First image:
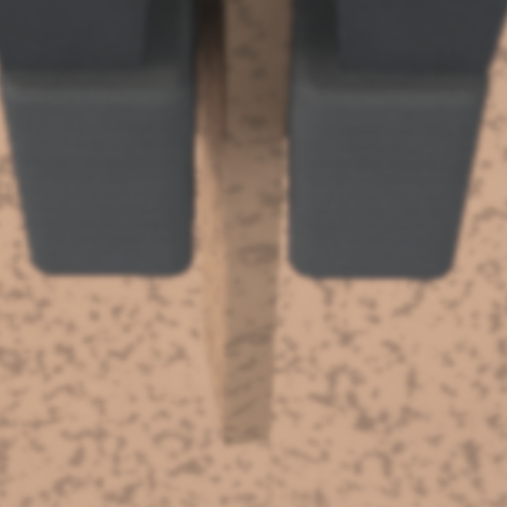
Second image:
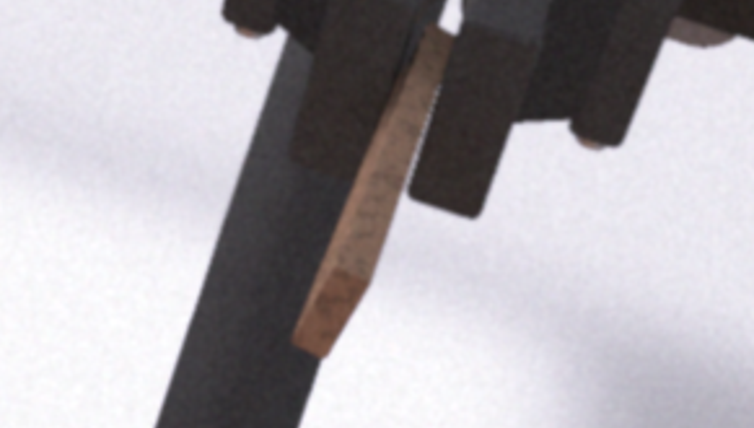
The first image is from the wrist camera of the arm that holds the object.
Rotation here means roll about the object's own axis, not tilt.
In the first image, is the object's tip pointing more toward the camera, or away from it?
Away

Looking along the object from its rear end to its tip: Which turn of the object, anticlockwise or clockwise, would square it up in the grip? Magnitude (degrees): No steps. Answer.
Clockwise, 11 degrees

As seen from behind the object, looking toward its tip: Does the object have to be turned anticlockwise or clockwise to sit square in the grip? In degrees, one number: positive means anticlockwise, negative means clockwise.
-11

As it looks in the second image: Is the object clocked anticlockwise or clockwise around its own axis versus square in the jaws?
Clockwise
